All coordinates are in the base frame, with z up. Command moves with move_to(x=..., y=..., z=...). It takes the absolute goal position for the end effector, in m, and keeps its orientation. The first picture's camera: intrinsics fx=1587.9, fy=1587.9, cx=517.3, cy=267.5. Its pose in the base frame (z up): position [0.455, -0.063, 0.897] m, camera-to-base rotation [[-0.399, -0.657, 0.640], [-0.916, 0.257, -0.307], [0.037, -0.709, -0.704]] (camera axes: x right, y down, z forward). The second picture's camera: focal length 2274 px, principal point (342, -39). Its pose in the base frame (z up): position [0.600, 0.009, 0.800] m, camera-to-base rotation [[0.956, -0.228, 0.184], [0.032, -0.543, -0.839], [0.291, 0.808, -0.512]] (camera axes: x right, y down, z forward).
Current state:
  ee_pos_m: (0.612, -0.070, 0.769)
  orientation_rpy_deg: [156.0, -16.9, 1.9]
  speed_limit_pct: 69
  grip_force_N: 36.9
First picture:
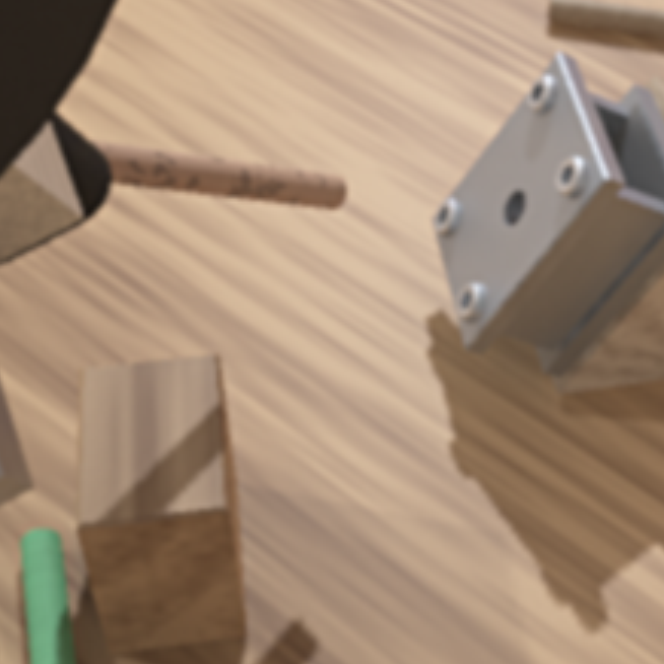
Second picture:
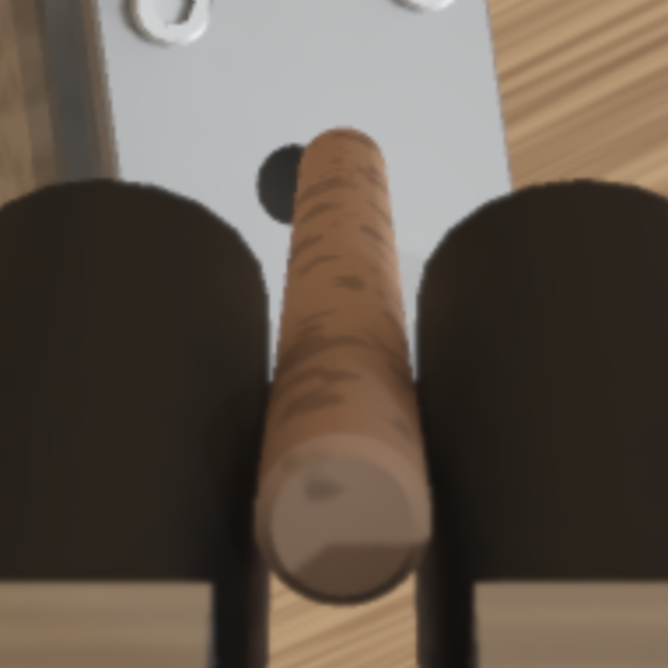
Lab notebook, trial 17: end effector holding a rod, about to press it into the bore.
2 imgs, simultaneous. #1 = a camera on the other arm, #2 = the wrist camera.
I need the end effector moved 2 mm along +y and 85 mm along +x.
move_to(x=0.697, y=-0.068, z=0.769)

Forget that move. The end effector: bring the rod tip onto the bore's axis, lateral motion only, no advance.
move_to(x=0.619, y=-0.073, z=0.772)
